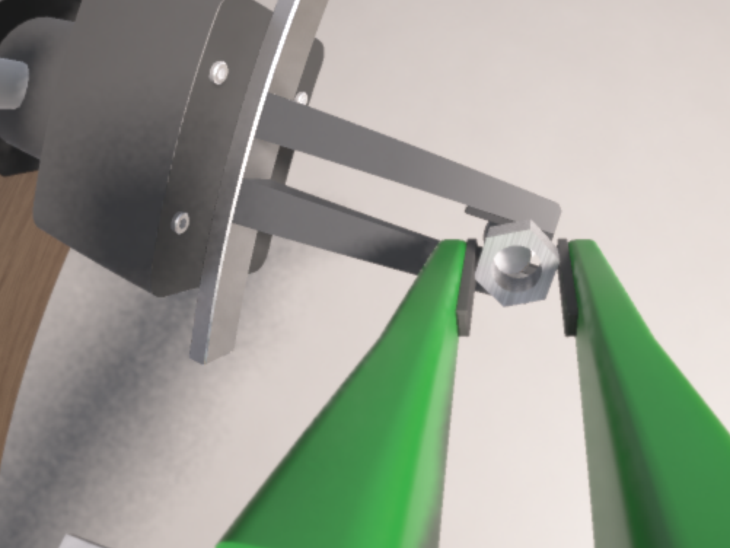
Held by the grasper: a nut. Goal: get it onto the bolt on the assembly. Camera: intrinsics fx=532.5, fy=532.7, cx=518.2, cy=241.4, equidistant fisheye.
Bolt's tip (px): (510, 254)
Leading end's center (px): (517, 256)
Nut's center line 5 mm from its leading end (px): (517, 265)
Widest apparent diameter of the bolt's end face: 42 px
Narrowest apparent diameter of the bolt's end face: 41 px
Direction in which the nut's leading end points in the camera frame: [0.03, -0.30, 0.95]
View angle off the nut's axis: 19°

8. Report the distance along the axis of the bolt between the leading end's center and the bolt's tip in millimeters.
Unclear when looking along the axis: probably 0 to 6 mm. A look from the side would settle it.
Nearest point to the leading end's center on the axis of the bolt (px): (510, 256)
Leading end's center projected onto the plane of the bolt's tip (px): (517, 254)

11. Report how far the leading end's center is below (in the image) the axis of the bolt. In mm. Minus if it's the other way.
0

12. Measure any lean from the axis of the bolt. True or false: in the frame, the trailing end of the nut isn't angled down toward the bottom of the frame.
False

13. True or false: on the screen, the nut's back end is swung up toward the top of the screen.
False

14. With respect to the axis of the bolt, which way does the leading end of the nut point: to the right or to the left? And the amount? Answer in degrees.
Right, 1°

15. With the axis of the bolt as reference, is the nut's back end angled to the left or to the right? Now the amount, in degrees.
Left, 1°
